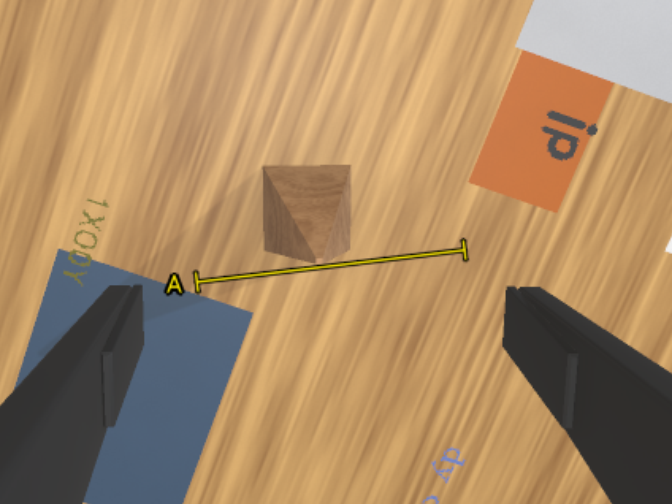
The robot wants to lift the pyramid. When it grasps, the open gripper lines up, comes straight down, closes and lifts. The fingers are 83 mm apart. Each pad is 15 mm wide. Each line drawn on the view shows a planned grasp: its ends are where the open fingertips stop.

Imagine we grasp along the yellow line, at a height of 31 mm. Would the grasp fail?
No.
